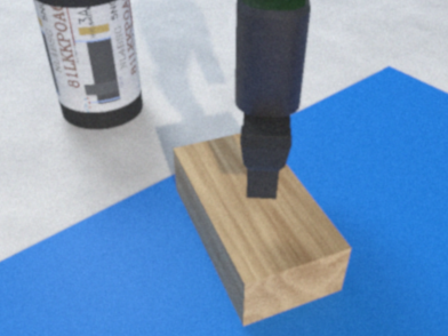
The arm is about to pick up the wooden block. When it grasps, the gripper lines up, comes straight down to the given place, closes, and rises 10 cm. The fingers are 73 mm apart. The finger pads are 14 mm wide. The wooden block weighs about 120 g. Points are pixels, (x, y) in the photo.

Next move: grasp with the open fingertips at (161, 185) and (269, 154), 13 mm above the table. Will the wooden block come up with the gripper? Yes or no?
Yes
